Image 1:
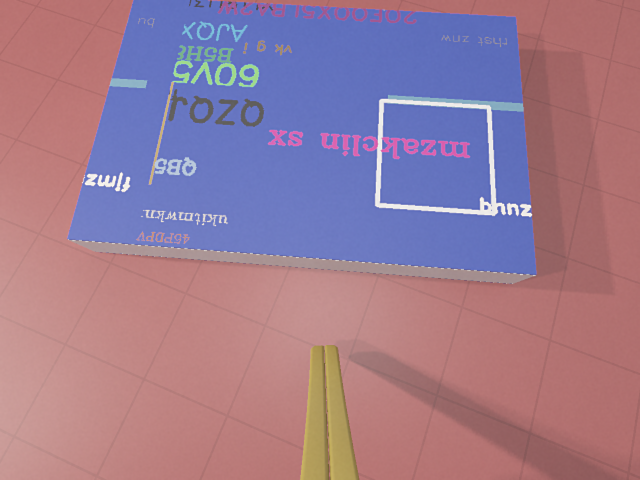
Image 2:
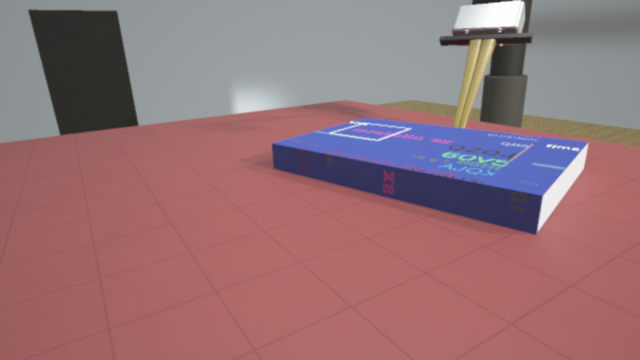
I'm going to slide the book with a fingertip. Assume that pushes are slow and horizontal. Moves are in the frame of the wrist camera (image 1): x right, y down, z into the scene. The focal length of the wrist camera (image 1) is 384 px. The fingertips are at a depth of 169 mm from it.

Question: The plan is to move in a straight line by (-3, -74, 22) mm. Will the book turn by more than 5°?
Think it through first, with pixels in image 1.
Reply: The push goes from (324, 348) to (318, 186).
In image 1, it goes mostly up.
The center of mass is at (311, 131).
The push's line passes through the center of mass.
Pushing up, through the center of mass, slides it with almost no turn.
Answer: No
